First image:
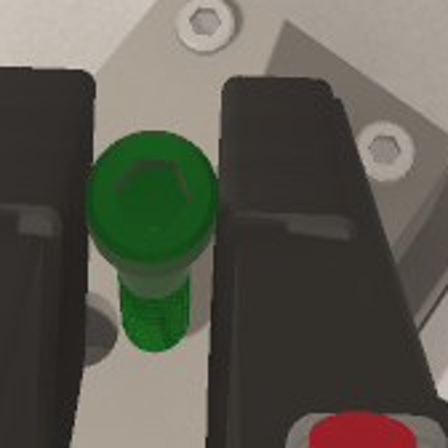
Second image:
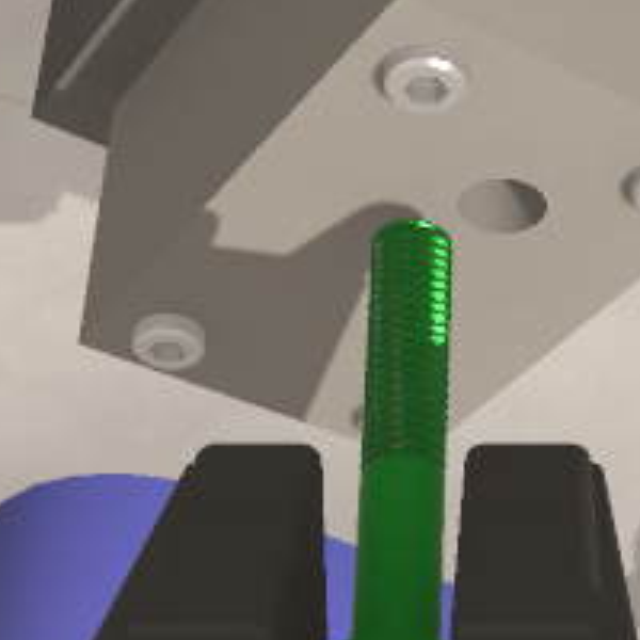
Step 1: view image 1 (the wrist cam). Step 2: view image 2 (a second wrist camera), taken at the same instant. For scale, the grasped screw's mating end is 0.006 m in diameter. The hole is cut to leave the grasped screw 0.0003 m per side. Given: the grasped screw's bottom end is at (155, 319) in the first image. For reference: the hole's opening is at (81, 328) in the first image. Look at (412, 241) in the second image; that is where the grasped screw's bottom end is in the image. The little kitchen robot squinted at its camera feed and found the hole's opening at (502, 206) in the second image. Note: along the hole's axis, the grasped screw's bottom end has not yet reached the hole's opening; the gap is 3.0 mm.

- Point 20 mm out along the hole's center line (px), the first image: (70, 273)
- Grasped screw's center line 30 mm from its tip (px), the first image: (152, 227)
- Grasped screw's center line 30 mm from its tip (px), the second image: (397, 608)
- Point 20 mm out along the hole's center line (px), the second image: (499, 436)
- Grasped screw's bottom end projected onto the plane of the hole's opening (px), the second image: (413, 209)
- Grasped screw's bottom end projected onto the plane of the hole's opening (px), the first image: (156, 326)
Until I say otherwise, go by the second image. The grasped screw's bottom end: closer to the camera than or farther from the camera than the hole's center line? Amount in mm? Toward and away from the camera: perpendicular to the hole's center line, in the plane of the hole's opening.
Farther, 0.7 mm
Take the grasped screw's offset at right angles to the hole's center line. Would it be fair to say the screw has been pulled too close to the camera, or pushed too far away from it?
pushed
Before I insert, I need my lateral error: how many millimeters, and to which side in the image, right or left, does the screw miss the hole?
6.6 mm, left
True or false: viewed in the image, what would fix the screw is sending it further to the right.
True
